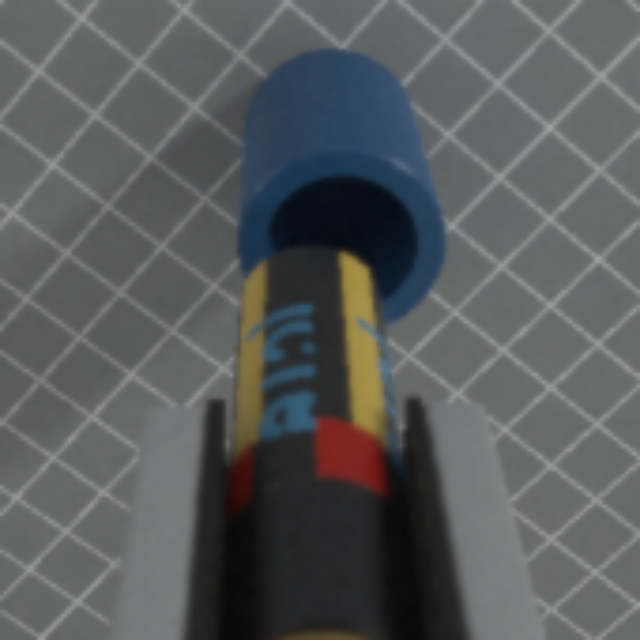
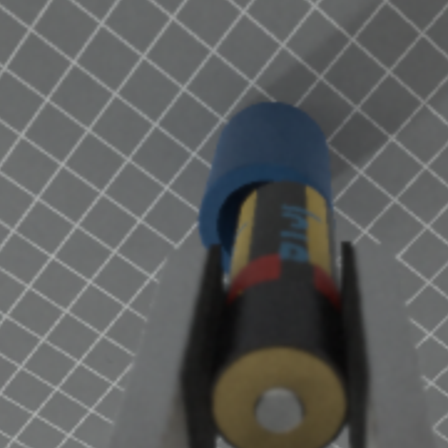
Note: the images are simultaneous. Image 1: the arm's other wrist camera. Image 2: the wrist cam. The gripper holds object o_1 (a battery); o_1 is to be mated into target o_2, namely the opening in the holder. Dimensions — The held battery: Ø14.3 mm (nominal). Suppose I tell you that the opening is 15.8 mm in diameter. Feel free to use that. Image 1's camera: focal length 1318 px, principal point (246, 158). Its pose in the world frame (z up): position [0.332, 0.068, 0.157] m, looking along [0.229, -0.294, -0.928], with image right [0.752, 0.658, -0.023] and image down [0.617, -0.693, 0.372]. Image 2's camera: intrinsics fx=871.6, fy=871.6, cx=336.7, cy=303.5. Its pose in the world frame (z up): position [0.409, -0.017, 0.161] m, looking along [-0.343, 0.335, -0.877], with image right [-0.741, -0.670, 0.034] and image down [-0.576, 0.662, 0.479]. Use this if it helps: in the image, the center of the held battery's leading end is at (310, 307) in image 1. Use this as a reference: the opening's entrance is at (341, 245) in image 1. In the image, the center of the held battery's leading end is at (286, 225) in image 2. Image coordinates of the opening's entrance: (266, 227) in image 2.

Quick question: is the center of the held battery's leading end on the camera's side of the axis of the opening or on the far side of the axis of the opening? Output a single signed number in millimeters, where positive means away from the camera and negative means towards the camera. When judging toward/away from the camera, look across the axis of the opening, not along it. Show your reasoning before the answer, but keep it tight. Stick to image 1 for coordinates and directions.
Image 1: tip at (310, 307), opening at (341, 245)
Image 2: tip at (286, 225), opening at (266, 227)
Let g be the gap along the axis, d the offset away from image 1's camera, and s the offset to the right in image 1
s ≈ -3.6 mm
In image 1 it looks 5.8 mm out along the axis: 0.43 g + 0.9 d + 0.03 s = 5.8
In image 2 it looks -0.5 mm out along the axis: 0.4 g - 0.9 d + 0.18 s = -0.5
Solving: g = 7.3 mm, d = 3.1 mm
=> 3.1

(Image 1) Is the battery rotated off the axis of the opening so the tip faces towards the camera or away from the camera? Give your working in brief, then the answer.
If it were straight, the battery would be seen about 28° from end-on
It's seen about 31° from end-on
Its tail end leans 31 - 28 = 3° away from the camera, so its tip points towards the camera
=> towards

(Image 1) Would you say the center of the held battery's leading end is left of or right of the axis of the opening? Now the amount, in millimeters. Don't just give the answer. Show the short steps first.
Tip at (310, 307), opening at (341, 245)
Gap along the axis ≈ 7.1 mm
Pushed straight in, it lands at (309, 274)
Its miss has a component of 34.4 px left
Scale that way ≈ 9.67 px/mm
Offset = 34.4 / 9.67 = 3.6 mm
=> left, 3.6 mm
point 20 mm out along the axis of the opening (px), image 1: (351, 343)
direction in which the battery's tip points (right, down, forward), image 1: [0.03, -0.42, 0.91]
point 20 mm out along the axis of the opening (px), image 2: (261, 285)
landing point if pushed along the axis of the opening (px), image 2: (286, 207)

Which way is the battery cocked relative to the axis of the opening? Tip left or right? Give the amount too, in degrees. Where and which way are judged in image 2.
0 degrees
